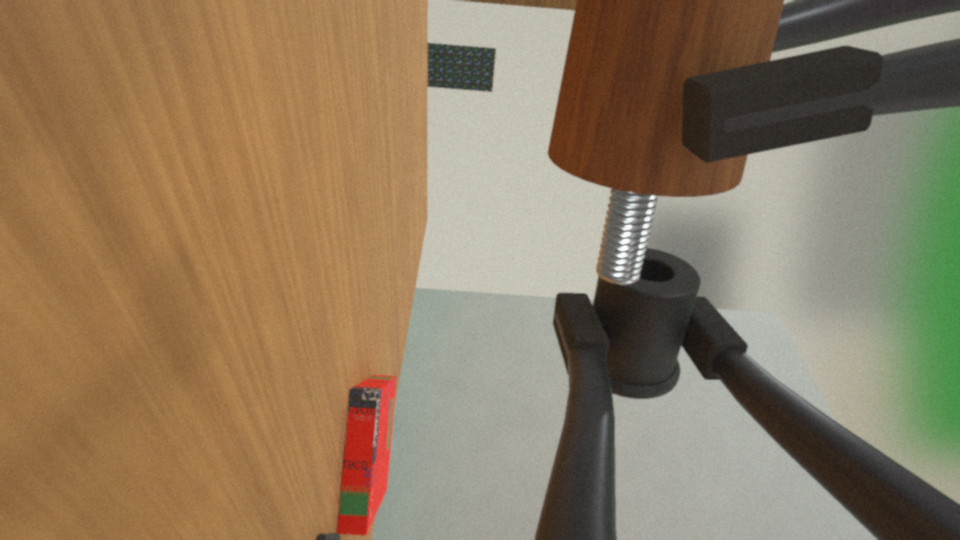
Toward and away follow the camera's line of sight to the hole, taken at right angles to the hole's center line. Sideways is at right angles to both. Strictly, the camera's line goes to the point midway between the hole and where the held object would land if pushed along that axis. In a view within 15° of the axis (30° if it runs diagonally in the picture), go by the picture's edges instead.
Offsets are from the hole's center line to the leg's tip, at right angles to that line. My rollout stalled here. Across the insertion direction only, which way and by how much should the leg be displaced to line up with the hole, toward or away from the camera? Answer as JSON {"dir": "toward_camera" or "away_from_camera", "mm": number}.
{"dir": "away_from_camera", "mm": 13.3}
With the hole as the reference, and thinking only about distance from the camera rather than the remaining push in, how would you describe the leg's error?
Closer to the camera than the target
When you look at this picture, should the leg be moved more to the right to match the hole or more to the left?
right
